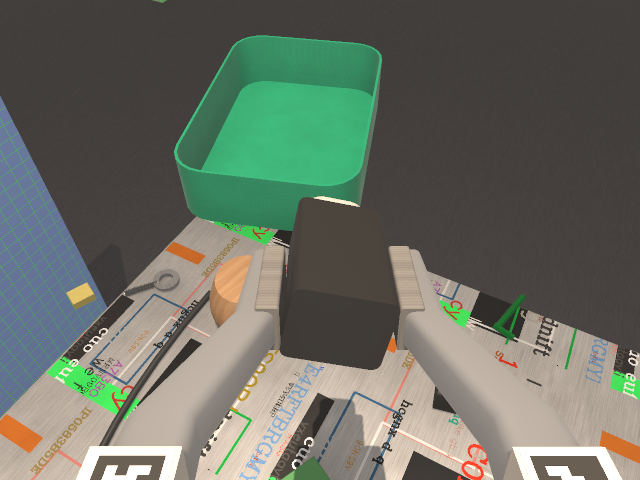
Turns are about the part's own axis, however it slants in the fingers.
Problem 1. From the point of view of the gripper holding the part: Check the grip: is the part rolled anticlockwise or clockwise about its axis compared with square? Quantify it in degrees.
clockwise, 12 deg

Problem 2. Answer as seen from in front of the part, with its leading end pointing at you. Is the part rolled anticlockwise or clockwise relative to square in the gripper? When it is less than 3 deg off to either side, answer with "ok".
anticlockwise

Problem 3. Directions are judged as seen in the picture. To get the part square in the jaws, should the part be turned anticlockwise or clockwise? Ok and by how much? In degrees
anticlockwise, 12 deg
